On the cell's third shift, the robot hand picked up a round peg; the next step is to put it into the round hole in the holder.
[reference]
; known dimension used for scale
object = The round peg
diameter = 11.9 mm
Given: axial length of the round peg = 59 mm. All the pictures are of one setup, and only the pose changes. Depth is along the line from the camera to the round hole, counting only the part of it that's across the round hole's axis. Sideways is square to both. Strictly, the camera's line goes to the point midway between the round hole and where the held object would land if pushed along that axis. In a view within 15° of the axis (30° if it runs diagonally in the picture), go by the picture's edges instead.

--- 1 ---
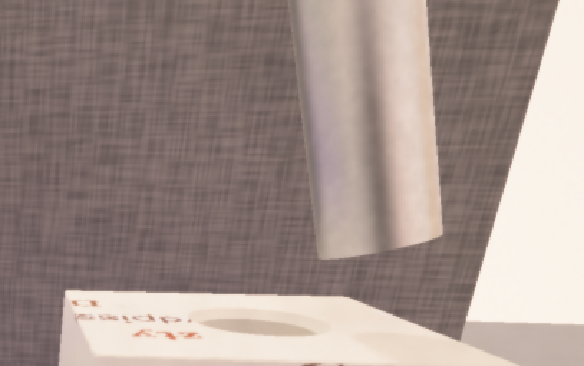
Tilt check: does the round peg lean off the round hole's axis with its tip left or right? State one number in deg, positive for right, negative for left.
17

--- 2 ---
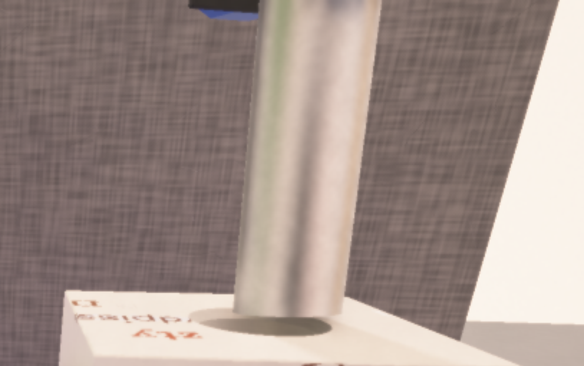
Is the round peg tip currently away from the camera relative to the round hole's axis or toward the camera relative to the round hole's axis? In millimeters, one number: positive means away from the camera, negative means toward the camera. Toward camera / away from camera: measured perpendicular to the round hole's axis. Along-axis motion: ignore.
2.2
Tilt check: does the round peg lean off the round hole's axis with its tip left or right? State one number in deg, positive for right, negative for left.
5

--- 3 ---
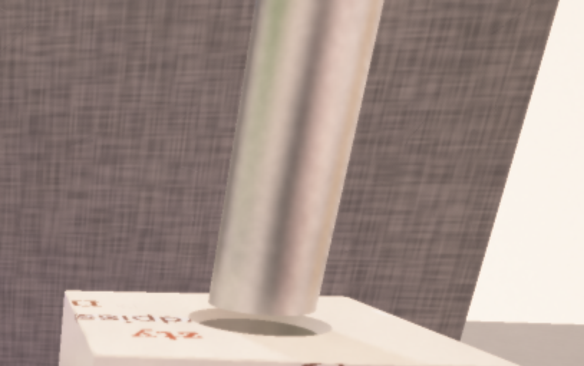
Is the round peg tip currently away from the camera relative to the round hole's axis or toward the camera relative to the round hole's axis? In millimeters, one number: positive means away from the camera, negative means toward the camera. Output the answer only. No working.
0.0
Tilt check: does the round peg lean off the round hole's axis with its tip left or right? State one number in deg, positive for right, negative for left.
0

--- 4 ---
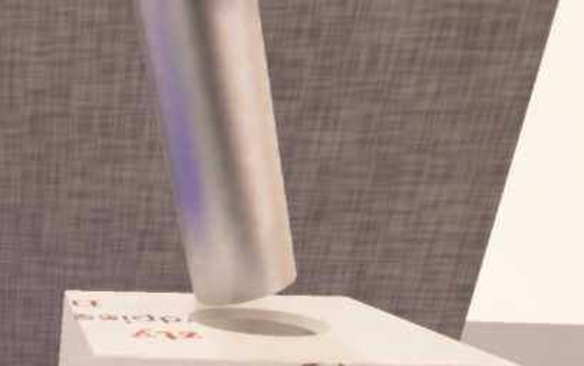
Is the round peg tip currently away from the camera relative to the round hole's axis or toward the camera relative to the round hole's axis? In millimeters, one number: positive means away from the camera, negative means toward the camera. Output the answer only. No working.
4.9
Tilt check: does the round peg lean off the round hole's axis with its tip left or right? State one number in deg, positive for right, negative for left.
17
